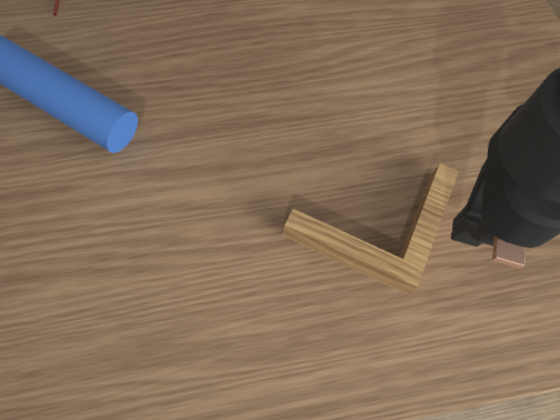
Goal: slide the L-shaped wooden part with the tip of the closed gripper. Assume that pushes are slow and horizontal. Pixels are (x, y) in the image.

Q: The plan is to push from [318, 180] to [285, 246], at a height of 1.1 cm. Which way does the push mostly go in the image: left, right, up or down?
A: down

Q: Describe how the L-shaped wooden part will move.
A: It slides, and turns counterclockwise by about 25° (seen from above).
